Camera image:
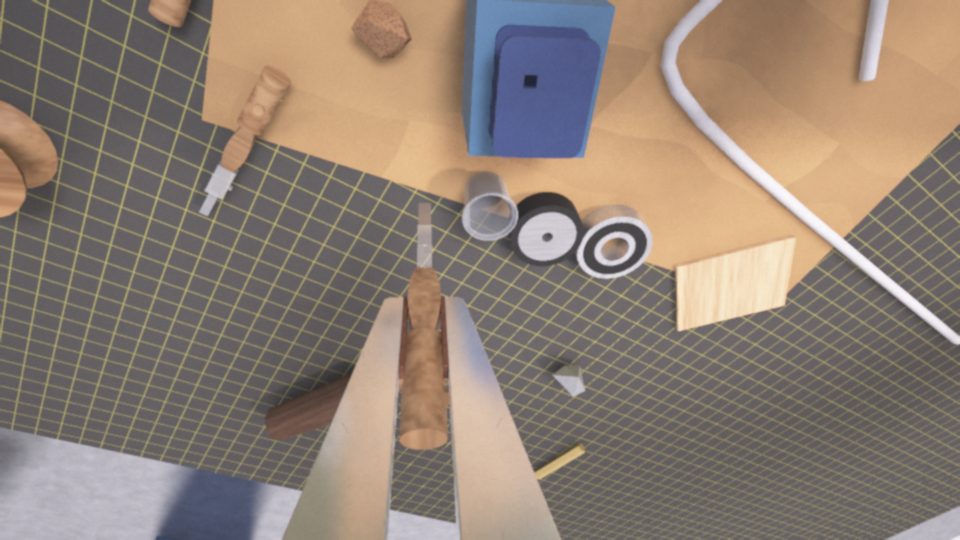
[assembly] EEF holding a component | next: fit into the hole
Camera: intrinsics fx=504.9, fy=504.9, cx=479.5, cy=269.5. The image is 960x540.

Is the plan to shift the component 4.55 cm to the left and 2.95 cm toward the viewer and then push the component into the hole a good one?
Not yet. That move goes the wrong way. Swing the component's rear end 3° to the right and 9° toward the viewer, pivoting on its tip. Shift the component 4.55 cm to the right and 2.95 cm toward the viewer. Then slide it straight in.
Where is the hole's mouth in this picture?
(530, 81)
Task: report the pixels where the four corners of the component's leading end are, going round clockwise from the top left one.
(418, 202), (430, 203), (430, 211), (418, 211)
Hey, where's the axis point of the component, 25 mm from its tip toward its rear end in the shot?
(424, 257)
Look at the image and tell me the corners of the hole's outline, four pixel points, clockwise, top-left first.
(524, 74), (537, 75), (536, 88), (523, 88)
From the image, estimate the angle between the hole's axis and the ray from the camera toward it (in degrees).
21°
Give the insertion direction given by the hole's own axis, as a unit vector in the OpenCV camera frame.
[-0.09, -0.62, 0.78]
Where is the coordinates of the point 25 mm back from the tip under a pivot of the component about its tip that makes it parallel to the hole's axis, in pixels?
(425, 248)
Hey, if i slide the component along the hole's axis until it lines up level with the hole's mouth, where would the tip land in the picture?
(424, 180)
